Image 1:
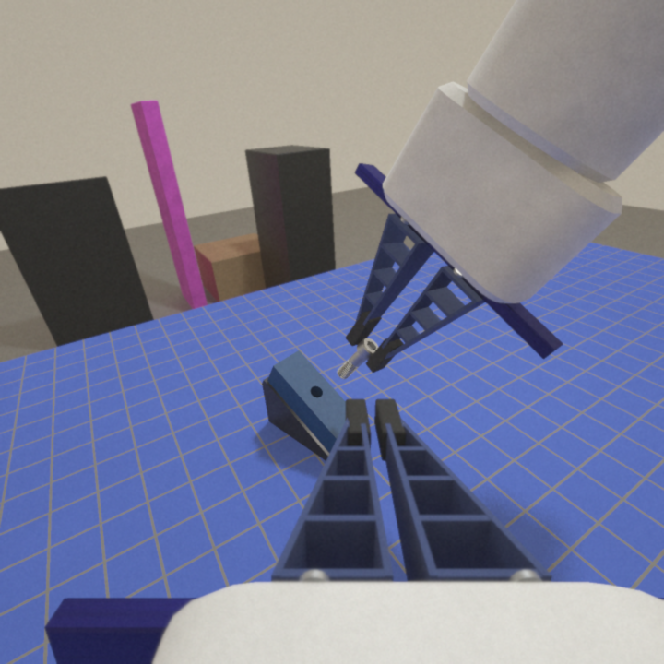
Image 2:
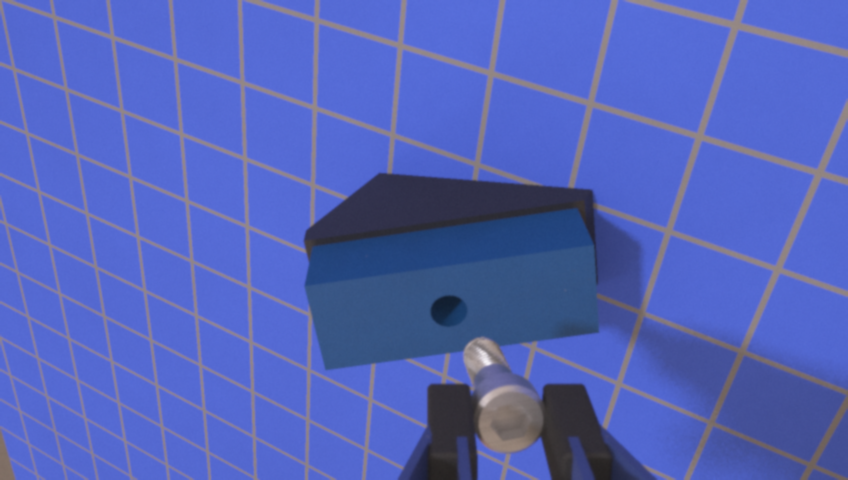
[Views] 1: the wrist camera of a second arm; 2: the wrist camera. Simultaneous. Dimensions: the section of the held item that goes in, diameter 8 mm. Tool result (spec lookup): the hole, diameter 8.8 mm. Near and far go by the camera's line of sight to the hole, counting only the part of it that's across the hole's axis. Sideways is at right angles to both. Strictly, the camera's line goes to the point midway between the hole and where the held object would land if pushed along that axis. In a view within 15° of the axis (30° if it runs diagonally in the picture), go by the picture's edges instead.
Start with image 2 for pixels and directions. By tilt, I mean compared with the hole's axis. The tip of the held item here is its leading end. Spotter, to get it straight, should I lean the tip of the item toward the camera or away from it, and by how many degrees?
Toward the camera, 13.6°
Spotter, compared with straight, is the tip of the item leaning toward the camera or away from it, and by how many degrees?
Away from the camera, 13.6°
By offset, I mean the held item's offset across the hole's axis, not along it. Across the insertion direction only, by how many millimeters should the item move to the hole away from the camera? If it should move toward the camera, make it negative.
+5.7 mm
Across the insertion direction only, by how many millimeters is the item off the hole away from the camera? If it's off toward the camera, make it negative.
-5.7 mm
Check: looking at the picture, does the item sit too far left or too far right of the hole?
Too far right
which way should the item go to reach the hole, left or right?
left
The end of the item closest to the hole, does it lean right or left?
It leans left.
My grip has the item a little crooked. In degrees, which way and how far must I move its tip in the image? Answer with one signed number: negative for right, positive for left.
-5.4°
